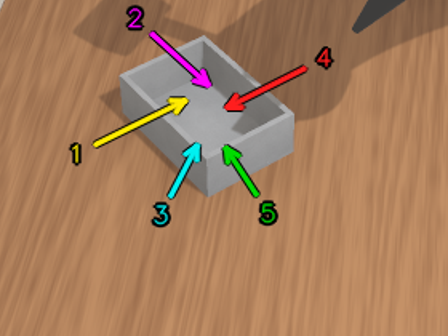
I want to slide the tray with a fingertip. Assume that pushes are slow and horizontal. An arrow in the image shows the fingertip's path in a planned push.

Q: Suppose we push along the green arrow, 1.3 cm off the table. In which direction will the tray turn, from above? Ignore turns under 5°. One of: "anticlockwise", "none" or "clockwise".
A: none
